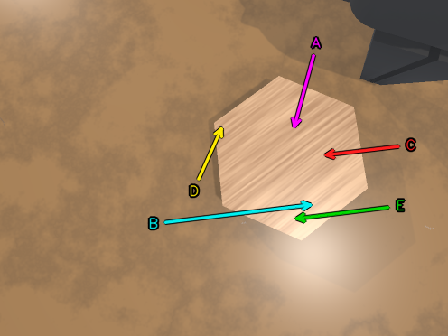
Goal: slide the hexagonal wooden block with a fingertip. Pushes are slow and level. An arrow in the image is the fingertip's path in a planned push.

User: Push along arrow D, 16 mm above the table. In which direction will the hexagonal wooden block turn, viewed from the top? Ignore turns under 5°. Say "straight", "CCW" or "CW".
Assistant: CW
